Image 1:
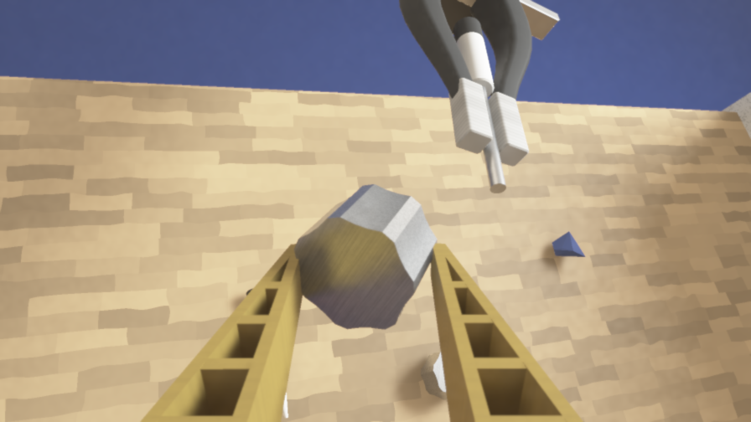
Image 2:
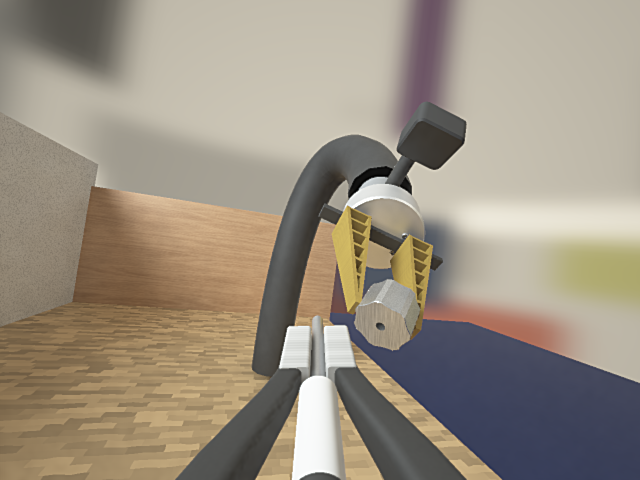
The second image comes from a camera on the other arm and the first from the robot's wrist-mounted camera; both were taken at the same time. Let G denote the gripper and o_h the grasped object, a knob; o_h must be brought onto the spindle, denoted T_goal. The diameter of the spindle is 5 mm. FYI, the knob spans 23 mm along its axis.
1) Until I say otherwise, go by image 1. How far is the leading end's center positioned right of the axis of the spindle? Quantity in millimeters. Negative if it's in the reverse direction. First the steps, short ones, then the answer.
Leading end at (382, 236), spindle at (498, 188)
Gap along the axis ≈ 19.9 mm
Pushed straight on, it lands at (381, 183)
Its miss has a component of 115.1 px left
Scale that way ≈ 3.24 px/mm
Offset = 115.1 / 3.24 = 35.5 mm
So: -35.5

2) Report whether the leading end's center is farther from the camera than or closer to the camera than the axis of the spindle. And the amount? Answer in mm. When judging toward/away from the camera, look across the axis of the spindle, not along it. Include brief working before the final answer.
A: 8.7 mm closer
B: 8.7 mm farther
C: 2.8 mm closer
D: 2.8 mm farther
Image 1: leading end at (382, 236), spindle at (498, 188)
Image 2: leading end at (380, 326), spindle at (317, 320)
Let g be the gap along the axis, d the offset away from image 1's camera, and s the offset to the right in image 1
s ≈ -35.5 mm
In image 1 it looks 7.2 mm out along the axis: 0.79 g + 0.61 d + 0.09 s = 7.2
In image 2 it looks -3.5 mm out along the axis: 0.43 g - 0.74 d + 0.52 s = -3.5
Solving: g = 19.9 mm, d = -8.7 mm
So: A

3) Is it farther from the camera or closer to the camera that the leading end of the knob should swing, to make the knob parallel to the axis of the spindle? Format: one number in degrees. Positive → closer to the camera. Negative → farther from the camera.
32

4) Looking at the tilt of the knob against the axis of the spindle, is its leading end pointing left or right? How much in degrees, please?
15 degrees right

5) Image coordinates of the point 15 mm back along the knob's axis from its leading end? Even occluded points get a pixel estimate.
(362, 261)

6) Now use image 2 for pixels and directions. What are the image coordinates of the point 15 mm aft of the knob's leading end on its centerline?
(388, 310)

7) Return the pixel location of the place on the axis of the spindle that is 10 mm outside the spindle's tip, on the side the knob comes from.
(317, 311)

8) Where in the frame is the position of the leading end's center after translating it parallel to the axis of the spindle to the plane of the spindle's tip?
(390, 346)

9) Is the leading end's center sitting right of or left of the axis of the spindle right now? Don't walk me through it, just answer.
Right

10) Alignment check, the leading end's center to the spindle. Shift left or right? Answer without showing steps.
Left

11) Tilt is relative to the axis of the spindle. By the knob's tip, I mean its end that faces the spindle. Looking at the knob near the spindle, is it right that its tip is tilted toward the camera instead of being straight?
No

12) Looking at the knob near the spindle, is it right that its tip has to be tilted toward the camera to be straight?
Yes
